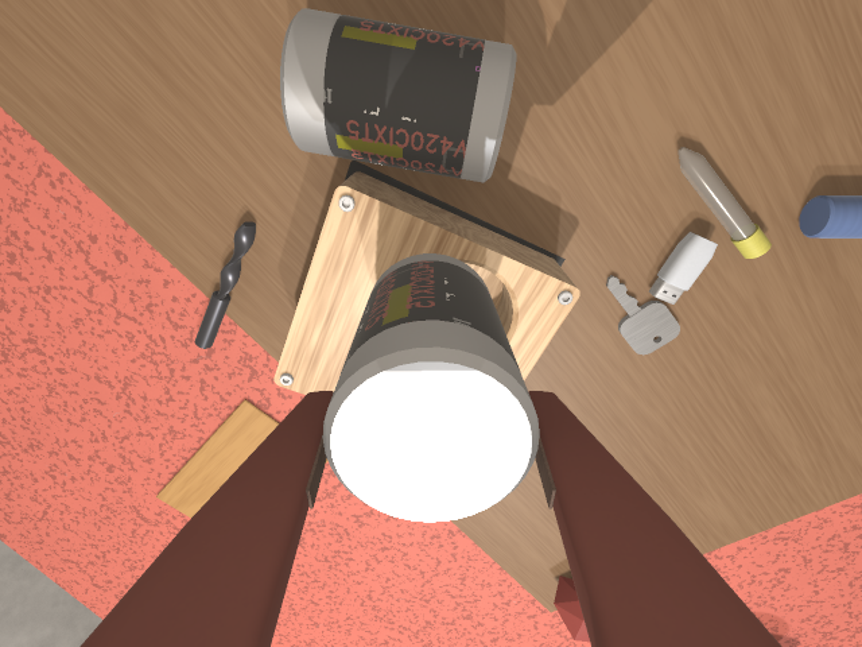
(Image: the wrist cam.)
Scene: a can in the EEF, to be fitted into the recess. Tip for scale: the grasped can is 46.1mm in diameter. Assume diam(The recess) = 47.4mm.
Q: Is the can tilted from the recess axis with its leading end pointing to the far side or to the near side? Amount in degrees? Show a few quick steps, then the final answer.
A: Leading end at [430, 312]
50 mm back along its center line: [430, 385]
If it were straight, that would be at [430, 394]
The difference has a component of 9.5 px to the near side
At about 3.07 px/mm, that's 9.5 / 3.07 = 3.1 mm
Its tail end leans asin(3.1 / 50) = 4° that way, so its leading end points to the far side
Final answer: 4 degrees to the far side
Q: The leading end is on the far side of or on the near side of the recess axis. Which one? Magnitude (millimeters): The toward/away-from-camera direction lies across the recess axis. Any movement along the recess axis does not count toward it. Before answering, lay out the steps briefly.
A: Leading end at [430, 312], recess at [457, 318]
Gap along the axis ≈ 15.4 mm
Pushed straight in, it lands at [430, 296]
Its miss has a component of 24.1 px to the near side
Scale that way ≈ 2.2 px/mm
Offset = 24.1 / 2.2 = 11.0 mm
Final answer: 11.0 mm to the near side
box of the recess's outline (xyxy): [400, 264, 513, 365]
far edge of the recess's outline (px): [459, 365]
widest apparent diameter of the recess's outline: 113 px
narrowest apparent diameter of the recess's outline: 101 px
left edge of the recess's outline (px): [400, 322]
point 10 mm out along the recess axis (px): [458, 329]
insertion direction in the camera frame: [0.00, -0.46, 0.89]
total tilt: 4 degrees
